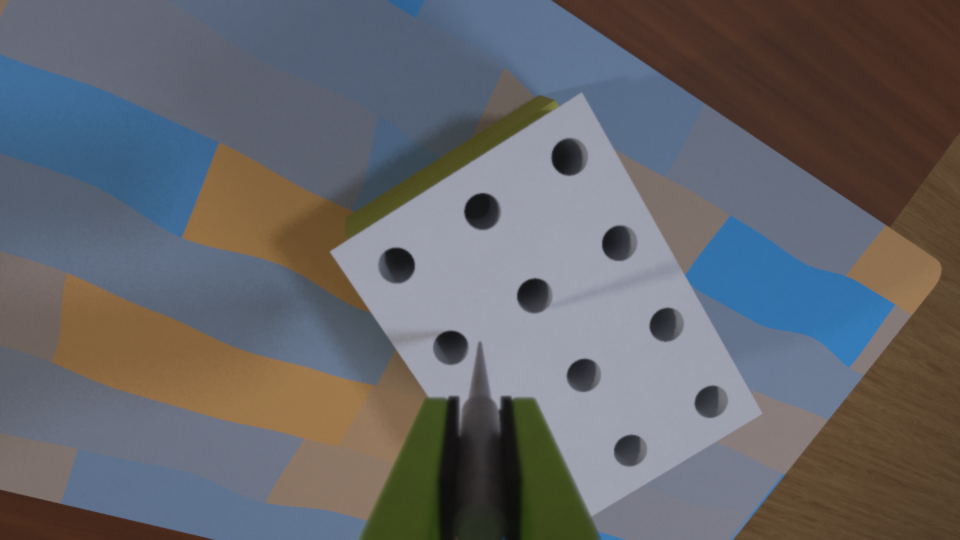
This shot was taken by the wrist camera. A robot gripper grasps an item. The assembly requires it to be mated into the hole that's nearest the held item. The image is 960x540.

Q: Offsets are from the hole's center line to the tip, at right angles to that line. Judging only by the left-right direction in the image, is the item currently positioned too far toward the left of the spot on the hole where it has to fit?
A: No

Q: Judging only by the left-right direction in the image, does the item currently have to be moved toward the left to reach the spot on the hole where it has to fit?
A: Yes

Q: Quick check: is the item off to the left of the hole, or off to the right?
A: It's off to the right.

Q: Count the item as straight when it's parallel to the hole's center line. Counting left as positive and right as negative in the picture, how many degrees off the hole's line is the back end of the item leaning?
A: 4°

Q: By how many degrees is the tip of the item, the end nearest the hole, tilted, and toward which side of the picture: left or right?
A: 4° to the right

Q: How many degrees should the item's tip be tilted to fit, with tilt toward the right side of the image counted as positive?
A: -4°

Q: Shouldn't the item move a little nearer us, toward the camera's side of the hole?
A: No

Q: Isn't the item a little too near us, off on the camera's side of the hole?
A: Yes
